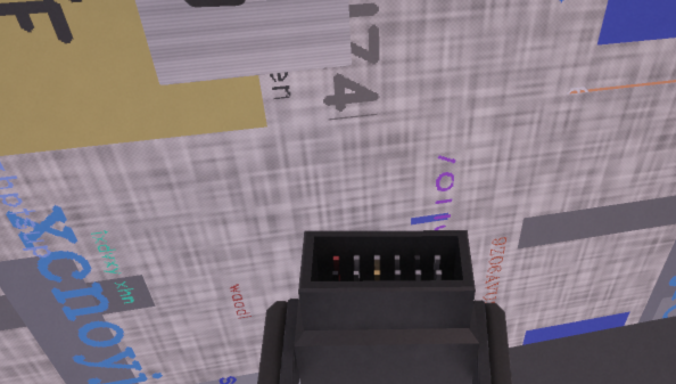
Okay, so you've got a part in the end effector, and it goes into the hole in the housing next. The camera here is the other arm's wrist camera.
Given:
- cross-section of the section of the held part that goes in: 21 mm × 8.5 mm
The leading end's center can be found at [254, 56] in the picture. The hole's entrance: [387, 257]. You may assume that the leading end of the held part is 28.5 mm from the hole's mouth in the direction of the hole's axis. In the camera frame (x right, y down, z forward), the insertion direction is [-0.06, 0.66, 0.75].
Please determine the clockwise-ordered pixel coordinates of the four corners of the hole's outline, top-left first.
[314, 236], [458, 236], [463, 280], [310, 281]
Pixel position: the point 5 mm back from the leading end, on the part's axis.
[248, 15]
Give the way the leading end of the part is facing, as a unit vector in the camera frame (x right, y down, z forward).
[-0.05, 0.66, 0.75]
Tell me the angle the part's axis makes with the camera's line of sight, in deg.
61
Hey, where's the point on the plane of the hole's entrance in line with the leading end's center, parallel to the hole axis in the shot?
[283, 233]
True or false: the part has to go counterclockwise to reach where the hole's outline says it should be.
False.
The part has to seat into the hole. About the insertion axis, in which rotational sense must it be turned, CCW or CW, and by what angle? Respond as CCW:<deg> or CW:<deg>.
CW:13
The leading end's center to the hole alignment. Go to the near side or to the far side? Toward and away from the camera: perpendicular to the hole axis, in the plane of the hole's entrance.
Near side
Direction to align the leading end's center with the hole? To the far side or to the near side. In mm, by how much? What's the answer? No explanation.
6.5 mm to the near side
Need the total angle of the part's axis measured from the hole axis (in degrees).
0
